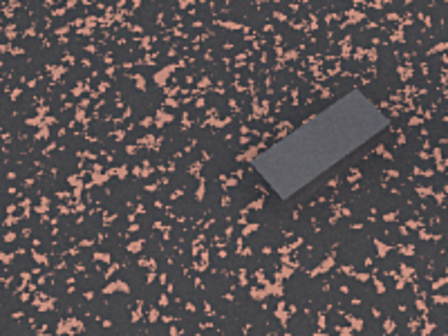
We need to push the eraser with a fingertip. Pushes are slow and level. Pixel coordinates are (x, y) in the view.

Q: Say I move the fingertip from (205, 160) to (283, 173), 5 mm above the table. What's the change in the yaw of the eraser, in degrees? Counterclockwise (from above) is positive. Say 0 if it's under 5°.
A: 36
